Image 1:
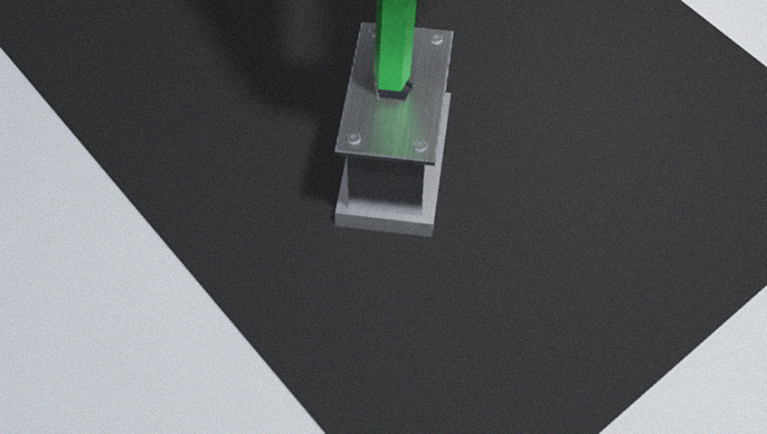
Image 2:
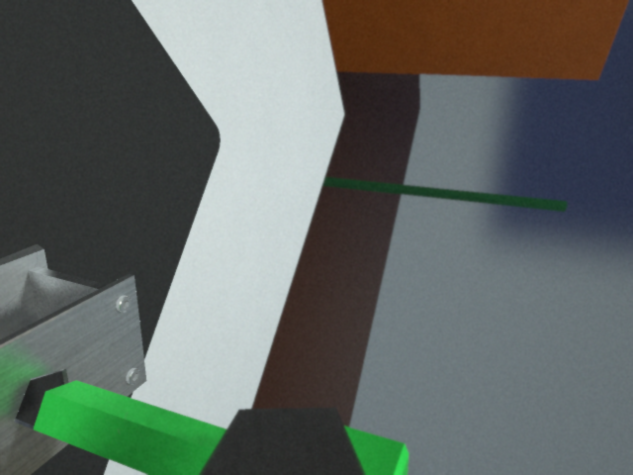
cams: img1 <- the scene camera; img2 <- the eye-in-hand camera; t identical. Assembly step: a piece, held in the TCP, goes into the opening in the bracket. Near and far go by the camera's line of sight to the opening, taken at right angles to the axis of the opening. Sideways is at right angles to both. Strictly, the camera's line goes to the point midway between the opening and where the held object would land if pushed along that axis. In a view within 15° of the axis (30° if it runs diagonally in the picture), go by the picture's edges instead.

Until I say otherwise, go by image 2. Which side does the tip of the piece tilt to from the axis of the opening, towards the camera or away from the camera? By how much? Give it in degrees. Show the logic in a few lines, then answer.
If it were straight, the piece would be seen about 48° from end-on
It's seen about 46° from end-on
Its back end leans 48 - 46 = 2° towards the camera, so its tip points away from the camera
Final answer: 2° away
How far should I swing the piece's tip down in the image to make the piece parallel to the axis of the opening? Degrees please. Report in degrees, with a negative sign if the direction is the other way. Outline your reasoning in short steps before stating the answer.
Tip at (58,408)
30 mm back along its center line: (169,448)
If it were straight, that would be at (170,453)
The difference has a component of 4.1 px up in the image
At about 5.84 px/mm, that's 4.1 / 5.84 = 0.7 mm
Its back end leans asin(0.7 / 30) = 1° that way, so its tip points down in the image
Final answer: -1
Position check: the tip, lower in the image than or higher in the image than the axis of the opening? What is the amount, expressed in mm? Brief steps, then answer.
Tip at (58,408), opening at (45,400)
Gap along the axis ≈ 3.9 mm
Pushed straight in, it lands at (46,403)
Its miss has a component of 3.3 px down in the image
Scale that way ≈ 5.21 px/mm
Offset = 3.3 / 5.21 = 0.6 mm
Final answer: 0.6 mm lower
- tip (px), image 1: (391,79)
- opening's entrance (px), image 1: (393,87)
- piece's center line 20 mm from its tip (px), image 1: (393,37)
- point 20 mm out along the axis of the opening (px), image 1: (394,46)
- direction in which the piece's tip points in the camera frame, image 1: [-0.04, 0.57, 0.82]
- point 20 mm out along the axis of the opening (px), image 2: (115,427)
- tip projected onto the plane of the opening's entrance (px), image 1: (390,86)
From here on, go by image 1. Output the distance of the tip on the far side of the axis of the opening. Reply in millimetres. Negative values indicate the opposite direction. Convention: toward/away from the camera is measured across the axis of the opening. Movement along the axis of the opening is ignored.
0.2
